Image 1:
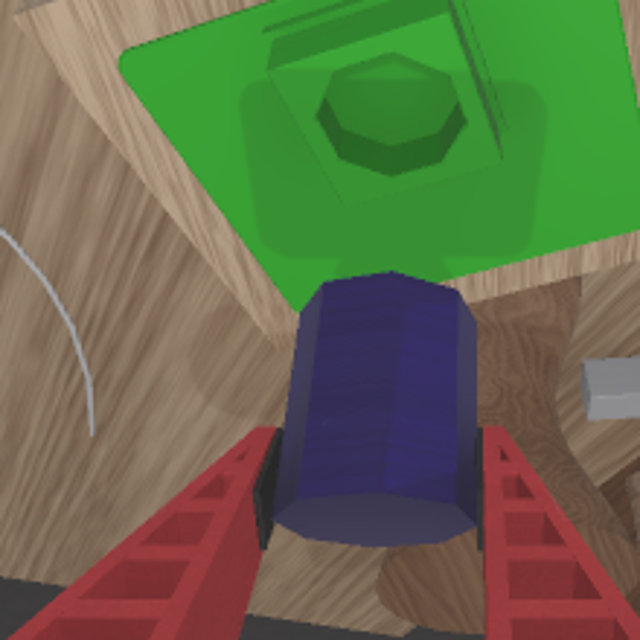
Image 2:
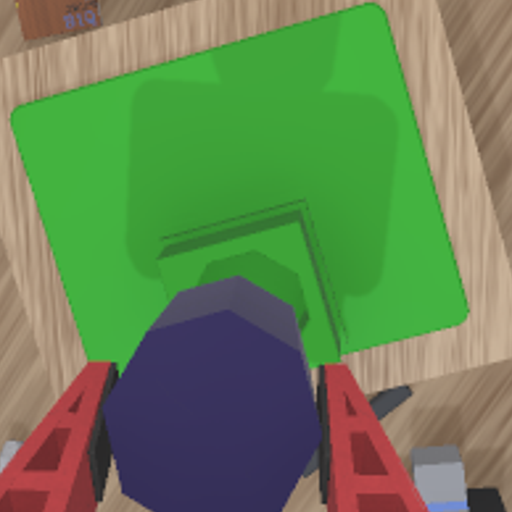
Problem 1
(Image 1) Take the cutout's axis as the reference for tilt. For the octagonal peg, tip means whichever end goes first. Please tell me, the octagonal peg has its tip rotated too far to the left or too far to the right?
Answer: Too far to the right.
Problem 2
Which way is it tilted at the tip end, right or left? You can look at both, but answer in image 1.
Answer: right
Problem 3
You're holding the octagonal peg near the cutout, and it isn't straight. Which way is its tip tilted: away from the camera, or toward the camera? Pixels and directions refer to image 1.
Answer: toward
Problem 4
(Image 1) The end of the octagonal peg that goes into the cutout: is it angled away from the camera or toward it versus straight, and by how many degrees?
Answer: Toward the camera, 12°
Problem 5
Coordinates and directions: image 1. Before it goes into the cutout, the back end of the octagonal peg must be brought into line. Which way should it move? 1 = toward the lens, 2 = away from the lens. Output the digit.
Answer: 1
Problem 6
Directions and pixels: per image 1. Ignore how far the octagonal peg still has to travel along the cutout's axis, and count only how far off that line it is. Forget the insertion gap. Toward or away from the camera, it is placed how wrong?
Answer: Too far away from the camera
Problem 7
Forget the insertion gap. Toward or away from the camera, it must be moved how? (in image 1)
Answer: Toward the camera
